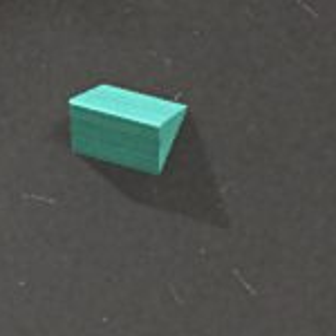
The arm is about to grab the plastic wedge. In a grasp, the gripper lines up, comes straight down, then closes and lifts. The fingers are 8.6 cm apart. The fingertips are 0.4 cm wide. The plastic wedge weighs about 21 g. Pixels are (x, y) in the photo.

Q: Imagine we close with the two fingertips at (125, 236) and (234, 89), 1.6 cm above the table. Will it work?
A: No.
